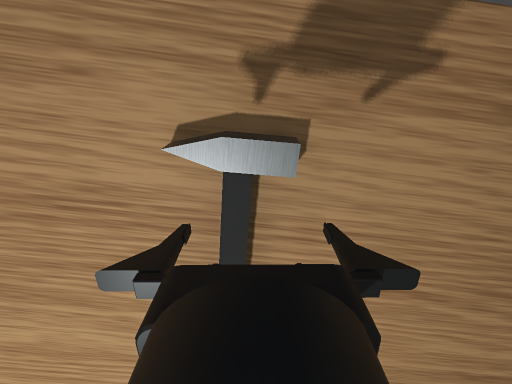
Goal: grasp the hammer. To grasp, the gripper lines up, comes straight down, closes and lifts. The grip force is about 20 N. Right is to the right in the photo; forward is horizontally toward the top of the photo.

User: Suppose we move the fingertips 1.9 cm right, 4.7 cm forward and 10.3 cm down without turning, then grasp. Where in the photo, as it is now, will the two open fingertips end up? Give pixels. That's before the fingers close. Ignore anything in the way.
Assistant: [233, 124] and [323, 123]

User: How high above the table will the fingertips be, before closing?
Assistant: 1.5 cm

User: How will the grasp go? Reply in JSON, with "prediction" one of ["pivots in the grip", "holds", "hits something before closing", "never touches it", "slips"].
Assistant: {"prediction": "never touches it"}

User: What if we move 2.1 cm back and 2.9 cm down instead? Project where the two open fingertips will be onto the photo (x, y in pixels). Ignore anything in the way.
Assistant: [202, 233] and [311, 232]

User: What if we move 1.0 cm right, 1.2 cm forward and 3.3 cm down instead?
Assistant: [214, 189] and [327, 188]
